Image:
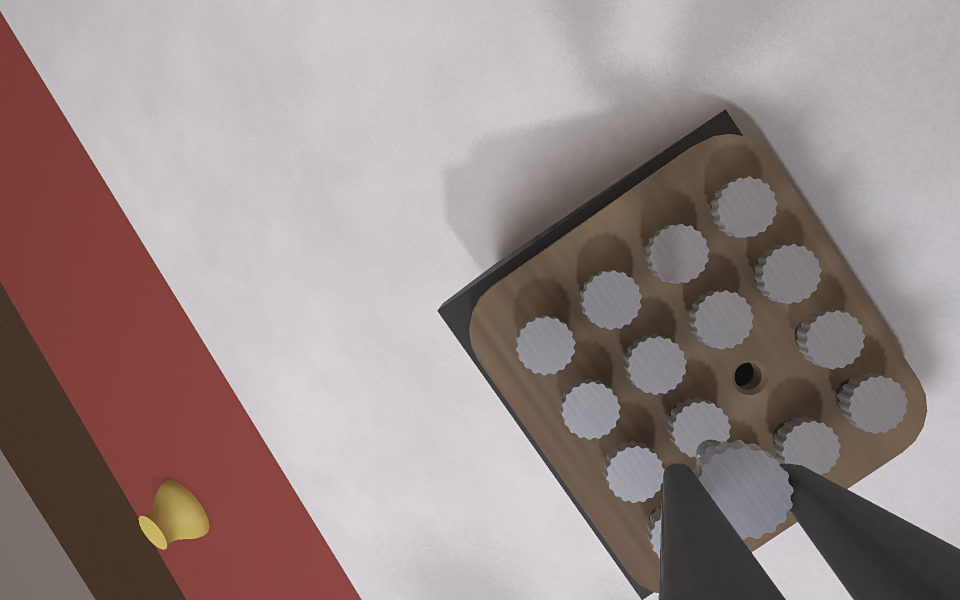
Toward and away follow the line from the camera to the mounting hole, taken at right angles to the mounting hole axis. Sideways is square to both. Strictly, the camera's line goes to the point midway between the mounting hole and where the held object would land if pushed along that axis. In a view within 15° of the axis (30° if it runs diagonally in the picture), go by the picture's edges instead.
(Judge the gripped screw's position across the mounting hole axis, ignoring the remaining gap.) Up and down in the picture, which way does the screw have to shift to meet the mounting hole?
Up

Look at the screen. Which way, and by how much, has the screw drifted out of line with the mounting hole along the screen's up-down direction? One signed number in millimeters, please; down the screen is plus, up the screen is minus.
+15.8 mm

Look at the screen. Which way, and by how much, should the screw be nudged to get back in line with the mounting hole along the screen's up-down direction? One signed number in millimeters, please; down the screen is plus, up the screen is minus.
-15.8 mm

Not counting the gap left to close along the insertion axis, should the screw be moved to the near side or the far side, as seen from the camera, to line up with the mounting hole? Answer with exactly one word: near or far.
far

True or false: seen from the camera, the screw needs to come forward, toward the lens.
False

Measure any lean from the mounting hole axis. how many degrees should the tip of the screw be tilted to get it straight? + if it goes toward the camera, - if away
+10°

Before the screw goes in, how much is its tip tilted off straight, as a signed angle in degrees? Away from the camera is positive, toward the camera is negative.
+10°

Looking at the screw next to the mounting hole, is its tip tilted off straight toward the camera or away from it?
Its tip is tilted off away from the camera.
